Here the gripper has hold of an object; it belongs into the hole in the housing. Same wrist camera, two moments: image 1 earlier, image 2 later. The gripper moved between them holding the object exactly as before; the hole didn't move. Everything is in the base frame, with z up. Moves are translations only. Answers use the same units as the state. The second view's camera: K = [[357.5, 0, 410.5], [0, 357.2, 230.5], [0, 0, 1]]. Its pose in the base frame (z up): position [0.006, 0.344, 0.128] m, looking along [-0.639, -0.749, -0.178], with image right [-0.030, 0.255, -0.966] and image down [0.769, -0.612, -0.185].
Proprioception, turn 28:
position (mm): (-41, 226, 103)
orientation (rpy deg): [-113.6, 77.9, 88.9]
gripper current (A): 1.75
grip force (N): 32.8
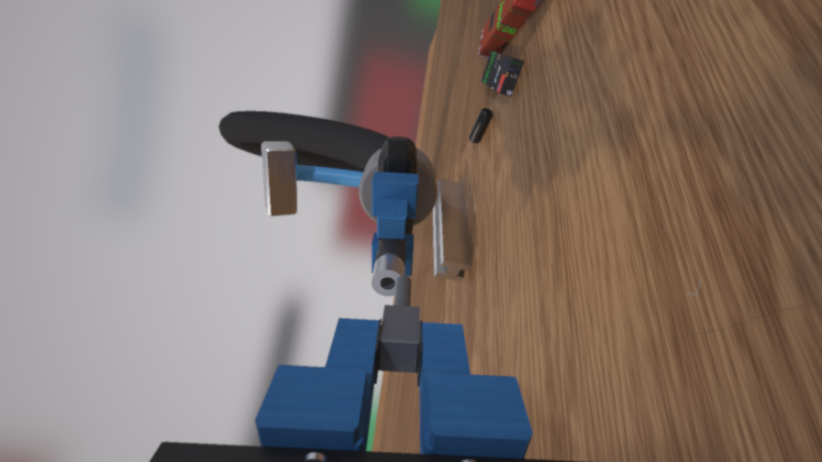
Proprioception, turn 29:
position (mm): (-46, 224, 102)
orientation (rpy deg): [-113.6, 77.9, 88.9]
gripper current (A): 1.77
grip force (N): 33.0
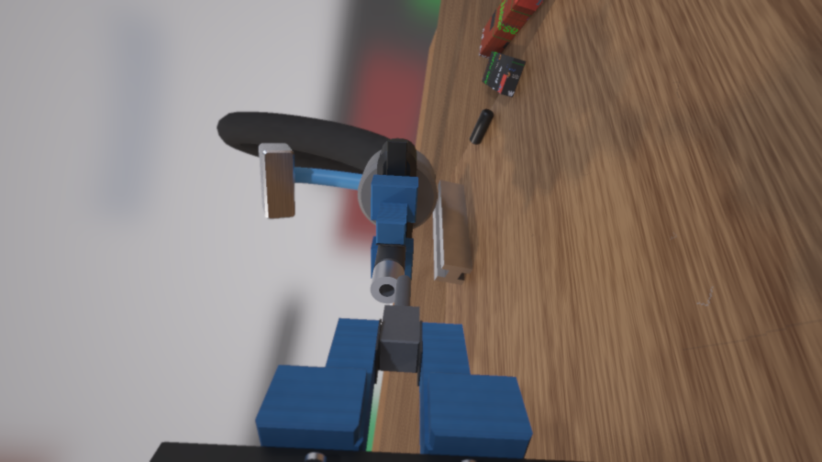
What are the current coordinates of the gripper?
(-46, 224, 102)
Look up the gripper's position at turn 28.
(-41, 226, 103)
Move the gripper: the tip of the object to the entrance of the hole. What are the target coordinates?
(-47, 211, 108)
